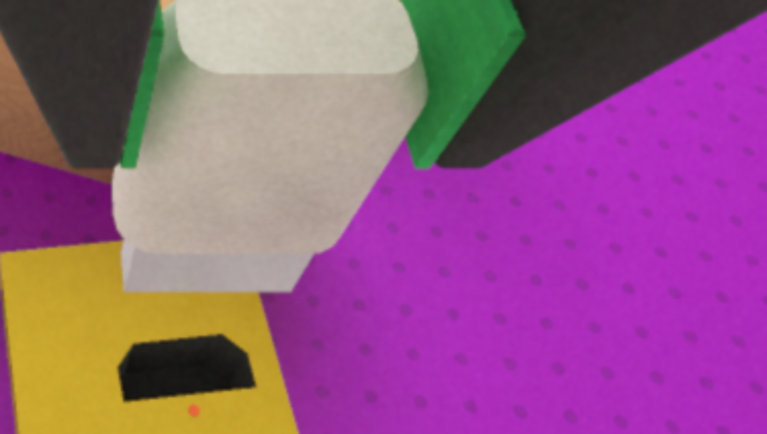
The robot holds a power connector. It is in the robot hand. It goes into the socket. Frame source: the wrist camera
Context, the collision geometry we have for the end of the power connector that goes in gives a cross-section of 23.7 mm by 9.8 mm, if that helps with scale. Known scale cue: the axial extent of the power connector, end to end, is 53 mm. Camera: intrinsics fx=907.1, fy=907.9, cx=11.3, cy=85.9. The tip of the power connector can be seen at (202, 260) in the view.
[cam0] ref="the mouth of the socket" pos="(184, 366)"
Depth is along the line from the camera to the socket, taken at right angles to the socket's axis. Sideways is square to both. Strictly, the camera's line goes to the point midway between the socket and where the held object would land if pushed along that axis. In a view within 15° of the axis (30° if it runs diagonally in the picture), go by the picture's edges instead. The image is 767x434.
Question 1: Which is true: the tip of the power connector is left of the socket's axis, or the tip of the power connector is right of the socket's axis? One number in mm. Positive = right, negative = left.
-4

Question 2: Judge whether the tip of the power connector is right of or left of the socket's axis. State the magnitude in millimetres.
Left, 4 mm
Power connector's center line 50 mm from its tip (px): (287, 45)

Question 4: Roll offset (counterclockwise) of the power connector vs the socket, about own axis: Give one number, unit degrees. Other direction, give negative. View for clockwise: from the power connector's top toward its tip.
-6
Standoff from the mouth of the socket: 43 mm
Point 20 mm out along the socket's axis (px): (202, 325)
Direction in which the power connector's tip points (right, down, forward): [0.00, 0.59, 0.81]

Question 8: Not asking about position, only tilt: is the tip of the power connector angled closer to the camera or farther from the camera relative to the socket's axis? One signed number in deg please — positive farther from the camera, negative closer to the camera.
0

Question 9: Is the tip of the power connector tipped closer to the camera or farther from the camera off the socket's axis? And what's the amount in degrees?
0°

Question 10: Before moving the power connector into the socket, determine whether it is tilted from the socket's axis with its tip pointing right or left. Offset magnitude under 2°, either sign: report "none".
none
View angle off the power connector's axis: 28°
